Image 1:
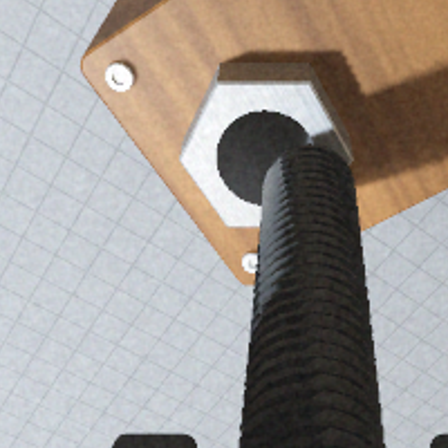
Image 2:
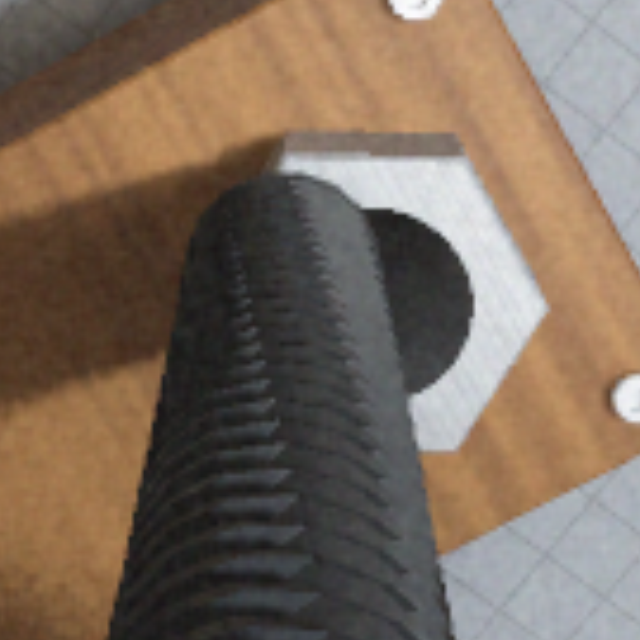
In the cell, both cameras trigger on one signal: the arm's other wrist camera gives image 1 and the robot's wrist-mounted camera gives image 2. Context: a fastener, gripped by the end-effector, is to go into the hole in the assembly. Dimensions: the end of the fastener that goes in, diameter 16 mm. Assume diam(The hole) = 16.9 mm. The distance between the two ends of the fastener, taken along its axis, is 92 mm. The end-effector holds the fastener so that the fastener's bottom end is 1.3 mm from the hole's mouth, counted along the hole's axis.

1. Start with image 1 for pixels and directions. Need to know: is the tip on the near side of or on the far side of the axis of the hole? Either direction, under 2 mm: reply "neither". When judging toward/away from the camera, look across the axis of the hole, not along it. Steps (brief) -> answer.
Image 1: tip at [309, 186], hole at [266, 160]
Image 2: tip at [283, 262], hole at [371, 307]
Let g be the gap along the axis, d the offset away from image 1's camera, and s the offset to the right in image 1
s ≈ 7.3 mm
In image 1 it looks 3.7 mm out along the axis: 0.42 g + 0.91 d - 0.06 s = 3.7
In image 2 it looks -4.2 mm out along the axis: 0.32 g - 0.94 d - 0.13 s = -4.2
Solving: g = 1.4 mm, d = 3.9 mm
=> far side
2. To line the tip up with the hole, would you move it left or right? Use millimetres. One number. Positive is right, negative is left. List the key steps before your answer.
Tip at [309, 186], hole at [266, 160]
Gap along the axis ≈ 1.3 mm
Pushed straight in, it lands at [309, 183]
Its miss has a component of 42.9 px right
Scale that way ≈ 5.9 px/mm
Offset = 42.9 / 5.9 = 7.3 mm
=> -7.3
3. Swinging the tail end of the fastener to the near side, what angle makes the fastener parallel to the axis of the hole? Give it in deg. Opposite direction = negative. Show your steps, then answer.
If it were straight, the fastener would be seen about 27° from end-on
It's seen about 26° from end-on
Its tail end leans 27 - 26 = 1° to the near side, so its tip points to the far side
=> -1
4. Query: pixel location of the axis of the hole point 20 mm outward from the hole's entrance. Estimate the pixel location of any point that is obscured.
[263, 220]
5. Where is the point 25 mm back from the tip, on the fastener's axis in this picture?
[310, 264]
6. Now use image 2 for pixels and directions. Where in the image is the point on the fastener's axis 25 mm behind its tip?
[282, 381]
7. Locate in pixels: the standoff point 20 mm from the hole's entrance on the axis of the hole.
[381, 400]
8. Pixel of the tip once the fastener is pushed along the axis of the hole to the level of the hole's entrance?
[283, 257]
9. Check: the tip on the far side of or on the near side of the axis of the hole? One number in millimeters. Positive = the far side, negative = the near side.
-4.3
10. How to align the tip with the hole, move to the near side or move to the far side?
far side
